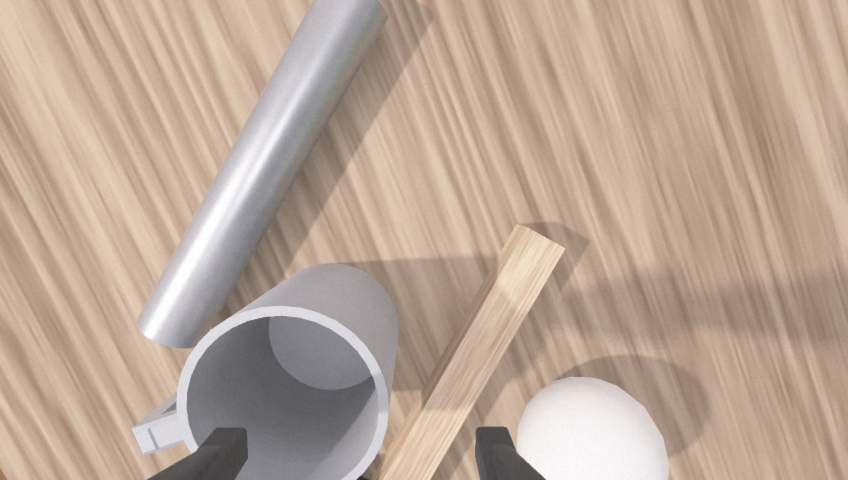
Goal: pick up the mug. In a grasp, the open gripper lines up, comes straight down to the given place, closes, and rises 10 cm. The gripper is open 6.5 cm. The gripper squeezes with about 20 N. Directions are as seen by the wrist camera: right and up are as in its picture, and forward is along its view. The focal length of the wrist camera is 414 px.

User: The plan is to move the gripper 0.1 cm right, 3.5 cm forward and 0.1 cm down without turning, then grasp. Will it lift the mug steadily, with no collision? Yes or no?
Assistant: Yes

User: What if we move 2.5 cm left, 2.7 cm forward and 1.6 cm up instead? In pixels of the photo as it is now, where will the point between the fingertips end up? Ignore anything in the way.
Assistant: (303, 359)

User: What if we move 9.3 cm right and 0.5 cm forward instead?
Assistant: (677, 435)

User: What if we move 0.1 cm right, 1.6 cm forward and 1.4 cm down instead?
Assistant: (372, 463)

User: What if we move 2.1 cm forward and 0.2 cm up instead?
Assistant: (371, 406)

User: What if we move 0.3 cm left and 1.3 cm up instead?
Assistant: (351, 398)

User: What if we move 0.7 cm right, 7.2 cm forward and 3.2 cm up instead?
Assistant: (400, 297)

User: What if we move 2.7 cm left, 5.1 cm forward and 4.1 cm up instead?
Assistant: (313, 281)
